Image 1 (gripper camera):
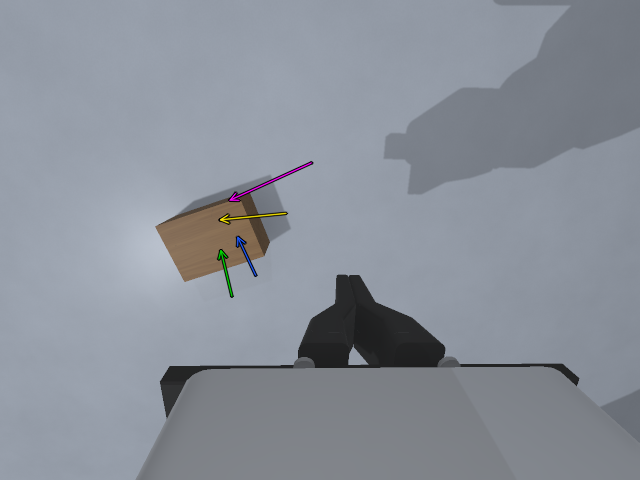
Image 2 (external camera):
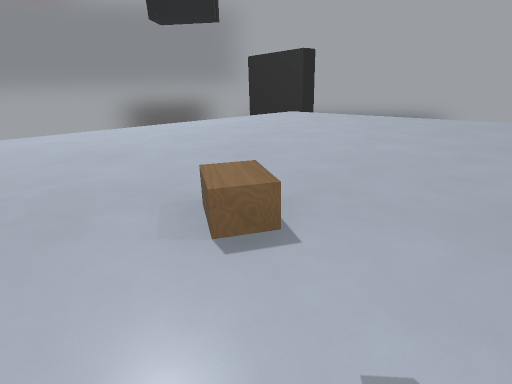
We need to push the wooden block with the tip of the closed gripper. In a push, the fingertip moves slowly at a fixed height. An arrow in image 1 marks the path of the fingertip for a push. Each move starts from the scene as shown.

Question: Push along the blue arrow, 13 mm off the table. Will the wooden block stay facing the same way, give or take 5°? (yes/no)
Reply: no

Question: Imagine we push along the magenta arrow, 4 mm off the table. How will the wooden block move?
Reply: It slides, and turns counterclockwise by about 20° (seen from above).
